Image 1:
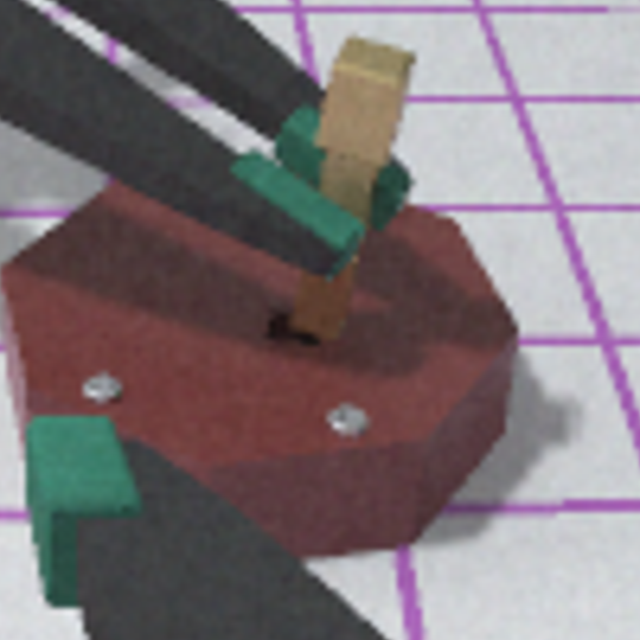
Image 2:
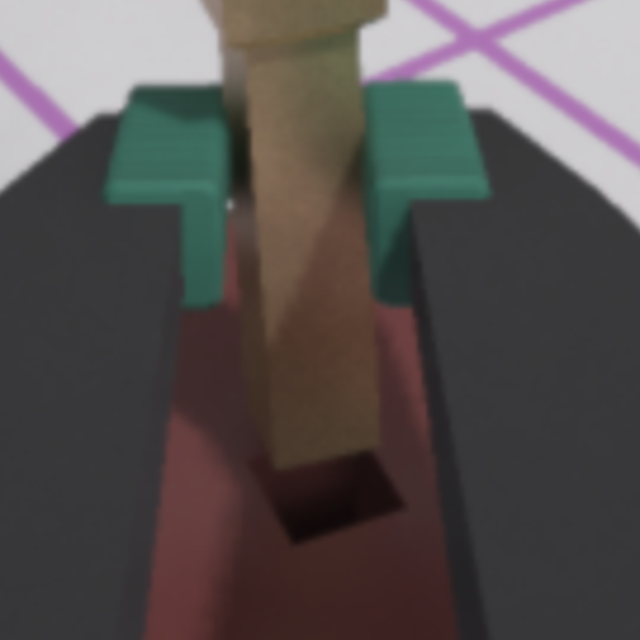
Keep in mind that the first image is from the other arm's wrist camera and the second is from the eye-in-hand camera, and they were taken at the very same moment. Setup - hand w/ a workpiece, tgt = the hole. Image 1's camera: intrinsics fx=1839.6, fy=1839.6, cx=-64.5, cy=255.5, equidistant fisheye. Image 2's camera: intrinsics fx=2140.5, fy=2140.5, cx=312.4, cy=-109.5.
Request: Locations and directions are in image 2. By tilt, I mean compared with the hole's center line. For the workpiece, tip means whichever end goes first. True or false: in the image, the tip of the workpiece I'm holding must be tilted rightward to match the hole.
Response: False
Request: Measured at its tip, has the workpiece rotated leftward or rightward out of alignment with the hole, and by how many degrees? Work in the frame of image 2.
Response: Rightward, 3°
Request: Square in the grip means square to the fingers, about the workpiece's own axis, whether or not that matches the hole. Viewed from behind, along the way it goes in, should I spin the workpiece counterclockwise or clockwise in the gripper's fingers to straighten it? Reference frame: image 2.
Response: clockwise
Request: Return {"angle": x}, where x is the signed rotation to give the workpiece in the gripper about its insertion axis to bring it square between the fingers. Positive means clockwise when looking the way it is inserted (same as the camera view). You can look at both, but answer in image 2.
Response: {"angle": 16}
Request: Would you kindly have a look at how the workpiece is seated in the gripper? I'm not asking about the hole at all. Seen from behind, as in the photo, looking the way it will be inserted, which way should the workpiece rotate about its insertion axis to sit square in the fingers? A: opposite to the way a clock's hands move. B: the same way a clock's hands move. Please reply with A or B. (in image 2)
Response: B
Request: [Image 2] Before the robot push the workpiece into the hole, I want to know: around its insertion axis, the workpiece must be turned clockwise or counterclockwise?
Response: Counterclockwise
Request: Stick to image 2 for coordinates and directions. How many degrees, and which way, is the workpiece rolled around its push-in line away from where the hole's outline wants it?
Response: 6° clockwise.
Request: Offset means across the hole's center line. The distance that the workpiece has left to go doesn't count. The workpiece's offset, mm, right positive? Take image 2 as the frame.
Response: -0.9 mm
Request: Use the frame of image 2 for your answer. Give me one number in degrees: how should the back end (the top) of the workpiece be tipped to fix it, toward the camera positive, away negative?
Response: +7°
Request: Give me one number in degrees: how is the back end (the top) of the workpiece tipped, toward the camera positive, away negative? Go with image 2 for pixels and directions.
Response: -7°
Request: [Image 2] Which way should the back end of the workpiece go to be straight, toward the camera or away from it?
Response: Toward the camera, by 7°.
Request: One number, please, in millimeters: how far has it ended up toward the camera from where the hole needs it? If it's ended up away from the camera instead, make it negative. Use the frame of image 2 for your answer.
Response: -3.4 mm
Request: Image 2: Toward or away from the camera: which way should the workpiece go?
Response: Toward the camera
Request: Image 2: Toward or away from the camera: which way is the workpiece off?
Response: Away from the camera
